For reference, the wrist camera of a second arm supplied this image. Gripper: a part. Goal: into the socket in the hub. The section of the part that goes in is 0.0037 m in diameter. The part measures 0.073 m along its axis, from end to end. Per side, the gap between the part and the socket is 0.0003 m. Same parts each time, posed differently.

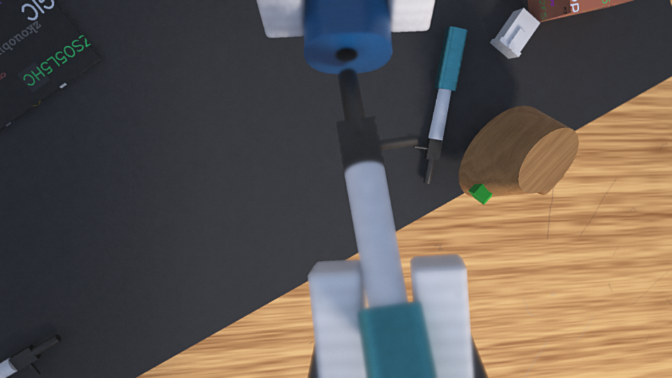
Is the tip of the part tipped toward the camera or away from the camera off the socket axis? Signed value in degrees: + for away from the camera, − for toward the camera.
6

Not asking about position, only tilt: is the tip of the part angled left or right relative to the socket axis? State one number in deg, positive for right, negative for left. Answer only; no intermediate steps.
-6

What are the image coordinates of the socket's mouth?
(346, 54)

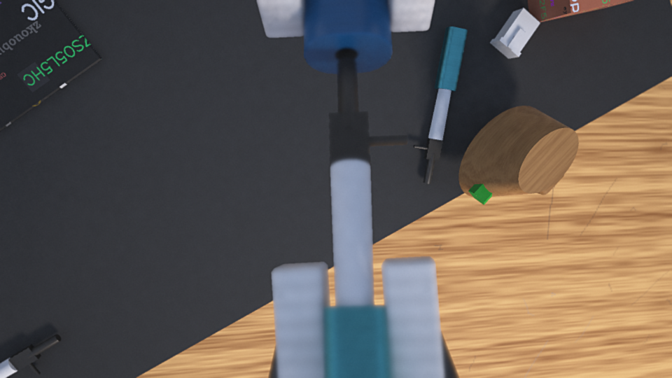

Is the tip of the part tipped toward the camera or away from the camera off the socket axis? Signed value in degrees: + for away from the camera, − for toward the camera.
0

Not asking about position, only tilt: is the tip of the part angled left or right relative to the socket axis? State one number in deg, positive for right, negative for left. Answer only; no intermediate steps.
0

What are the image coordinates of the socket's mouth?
(346, 54)

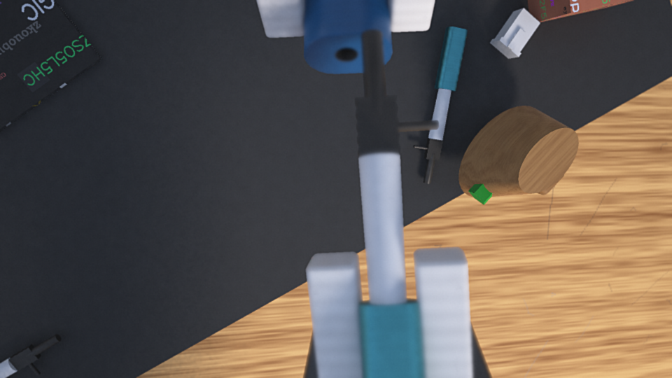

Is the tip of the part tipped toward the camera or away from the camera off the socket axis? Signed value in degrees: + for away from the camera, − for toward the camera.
-15

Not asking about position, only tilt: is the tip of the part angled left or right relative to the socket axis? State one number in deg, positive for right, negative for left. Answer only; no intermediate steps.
-1

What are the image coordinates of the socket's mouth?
(346, 54)

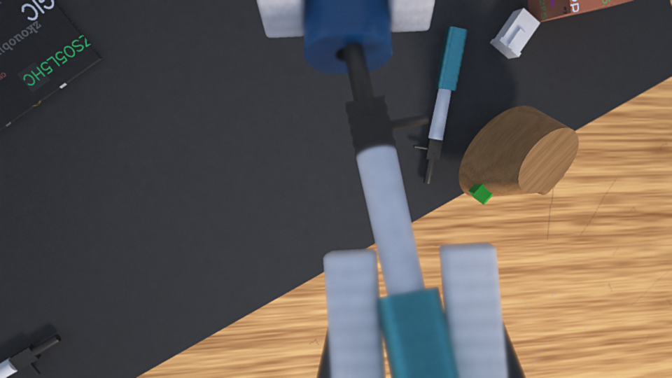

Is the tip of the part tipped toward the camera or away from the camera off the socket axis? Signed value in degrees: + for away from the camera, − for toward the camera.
-3

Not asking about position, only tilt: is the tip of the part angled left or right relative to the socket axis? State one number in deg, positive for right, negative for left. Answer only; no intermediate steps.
-9

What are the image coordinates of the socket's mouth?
(346, 54)
